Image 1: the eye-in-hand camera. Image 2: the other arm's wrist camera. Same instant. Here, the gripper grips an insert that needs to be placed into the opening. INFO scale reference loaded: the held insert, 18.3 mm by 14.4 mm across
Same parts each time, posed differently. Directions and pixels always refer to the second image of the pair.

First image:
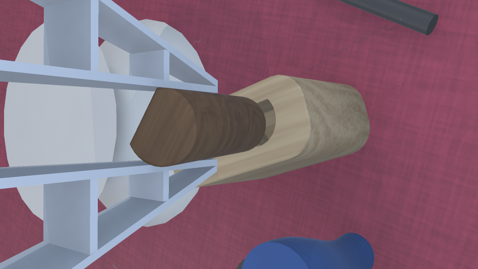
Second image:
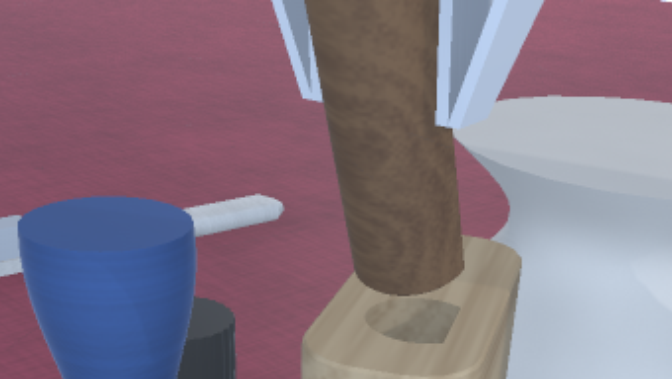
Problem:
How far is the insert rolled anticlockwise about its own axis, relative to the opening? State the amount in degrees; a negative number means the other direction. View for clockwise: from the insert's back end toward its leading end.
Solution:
44

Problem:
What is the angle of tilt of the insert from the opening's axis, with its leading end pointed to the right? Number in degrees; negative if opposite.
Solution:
10

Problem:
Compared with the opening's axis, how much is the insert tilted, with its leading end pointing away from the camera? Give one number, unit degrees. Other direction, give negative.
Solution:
16

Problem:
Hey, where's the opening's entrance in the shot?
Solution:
(421, 319)

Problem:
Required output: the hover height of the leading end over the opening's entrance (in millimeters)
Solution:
10.2 mm

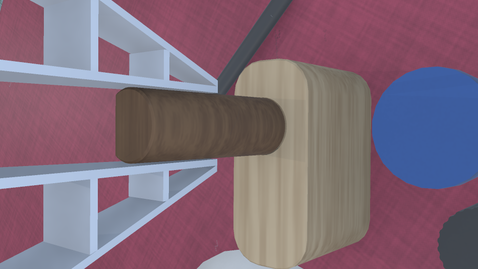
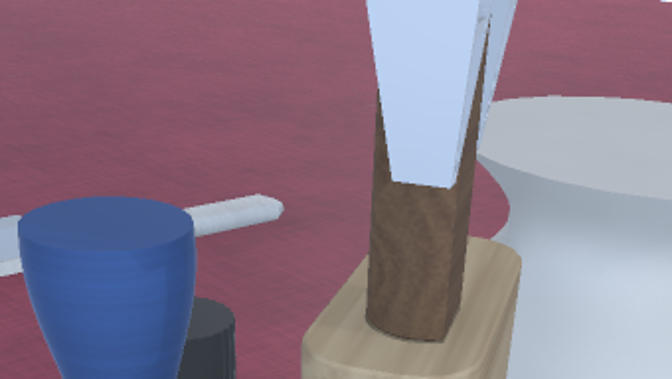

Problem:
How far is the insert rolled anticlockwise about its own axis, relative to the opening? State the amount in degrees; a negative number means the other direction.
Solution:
0

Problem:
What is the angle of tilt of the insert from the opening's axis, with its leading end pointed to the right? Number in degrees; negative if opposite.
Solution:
0

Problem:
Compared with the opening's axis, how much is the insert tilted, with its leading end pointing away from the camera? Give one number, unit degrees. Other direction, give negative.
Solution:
0

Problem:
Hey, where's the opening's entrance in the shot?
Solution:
(421, 319)

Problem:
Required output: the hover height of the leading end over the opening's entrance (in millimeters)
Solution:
0.2 mm

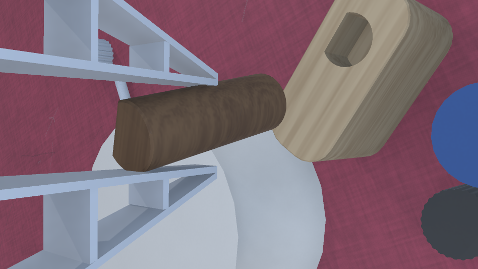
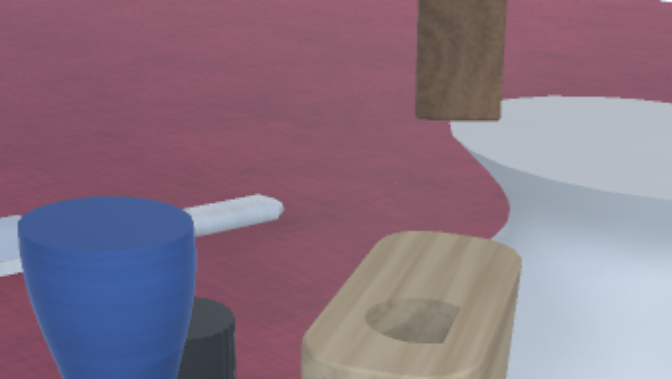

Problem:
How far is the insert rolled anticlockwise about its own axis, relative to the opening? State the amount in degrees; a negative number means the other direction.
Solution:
11

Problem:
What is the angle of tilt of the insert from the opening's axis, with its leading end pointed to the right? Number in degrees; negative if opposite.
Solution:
3

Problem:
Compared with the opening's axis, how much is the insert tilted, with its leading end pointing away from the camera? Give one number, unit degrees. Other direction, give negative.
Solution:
-11

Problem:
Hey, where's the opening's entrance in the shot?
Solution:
(421, 319)

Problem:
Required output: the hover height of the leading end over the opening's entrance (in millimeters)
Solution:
26.4 mm

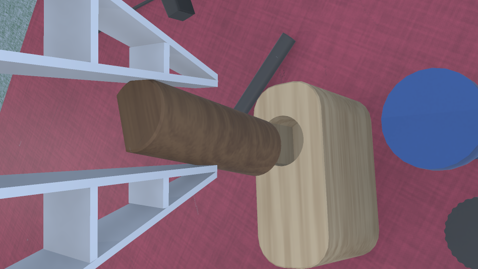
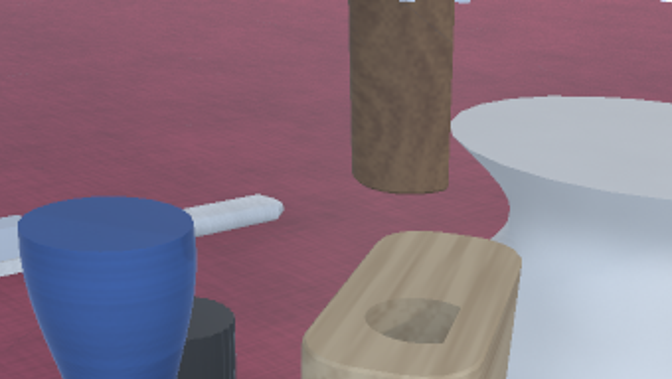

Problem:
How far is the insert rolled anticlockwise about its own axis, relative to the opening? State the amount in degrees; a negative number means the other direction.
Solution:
17

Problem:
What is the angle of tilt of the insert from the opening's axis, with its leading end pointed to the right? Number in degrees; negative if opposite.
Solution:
3

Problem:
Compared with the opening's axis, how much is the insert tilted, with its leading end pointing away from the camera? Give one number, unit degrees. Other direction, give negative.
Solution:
4

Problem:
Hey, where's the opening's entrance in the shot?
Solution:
(421, 319)

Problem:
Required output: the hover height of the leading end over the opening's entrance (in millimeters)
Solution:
22.0 mm
